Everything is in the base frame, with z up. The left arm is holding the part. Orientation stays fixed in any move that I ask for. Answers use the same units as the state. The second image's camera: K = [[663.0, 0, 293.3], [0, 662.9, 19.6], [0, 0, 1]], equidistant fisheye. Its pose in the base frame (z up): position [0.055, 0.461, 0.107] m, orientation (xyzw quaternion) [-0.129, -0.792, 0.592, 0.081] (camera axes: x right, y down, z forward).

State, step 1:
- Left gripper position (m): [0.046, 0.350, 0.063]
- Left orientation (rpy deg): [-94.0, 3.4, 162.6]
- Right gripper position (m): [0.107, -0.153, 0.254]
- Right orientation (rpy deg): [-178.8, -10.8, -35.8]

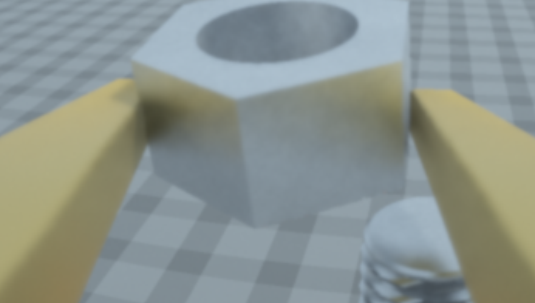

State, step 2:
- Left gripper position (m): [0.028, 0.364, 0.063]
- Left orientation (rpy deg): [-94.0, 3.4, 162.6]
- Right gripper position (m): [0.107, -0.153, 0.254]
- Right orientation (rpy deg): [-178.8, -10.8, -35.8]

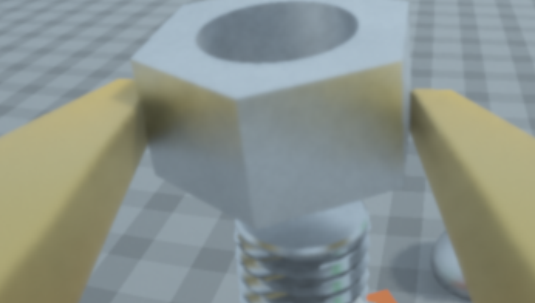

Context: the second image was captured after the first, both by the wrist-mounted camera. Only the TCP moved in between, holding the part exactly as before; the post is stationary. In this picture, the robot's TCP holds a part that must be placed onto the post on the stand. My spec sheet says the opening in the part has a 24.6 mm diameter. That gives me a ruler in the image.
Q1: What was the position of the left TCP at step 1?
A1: [0.046, 0.350, 0.063]
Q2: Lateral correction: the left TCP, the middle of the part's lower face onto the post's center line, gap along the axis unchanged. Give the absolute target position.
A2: [0.026, 0.364, 0.063]
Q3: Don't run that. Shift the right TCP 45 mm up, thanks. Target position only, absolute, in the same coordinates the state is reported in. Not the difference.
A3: [0.107, -0.153, 0.299]
